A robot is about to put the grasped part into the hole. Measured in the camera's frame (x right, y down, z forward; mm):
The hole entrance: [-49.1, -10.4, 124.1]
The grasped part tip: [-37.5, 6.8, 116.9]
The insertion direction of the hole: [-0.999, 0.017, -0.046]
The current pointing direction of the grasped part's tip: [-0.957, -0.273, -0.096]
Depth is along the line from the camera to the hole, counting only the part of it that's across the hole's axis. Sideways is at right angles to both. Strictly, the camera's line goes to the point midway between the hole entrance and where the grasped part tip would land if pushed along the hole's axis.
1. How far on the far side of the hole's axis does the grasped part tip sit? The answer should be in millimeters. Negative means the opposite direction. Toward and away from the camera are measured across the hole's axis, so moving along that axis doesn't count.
-8.1

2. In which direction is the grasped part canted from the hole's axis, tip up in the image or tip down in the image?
up

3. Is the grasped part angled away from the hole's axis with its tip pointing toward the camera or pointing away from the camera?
toward

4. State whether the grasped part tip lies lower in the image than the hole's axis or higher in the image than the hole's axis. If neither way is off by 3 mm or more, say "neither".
lower
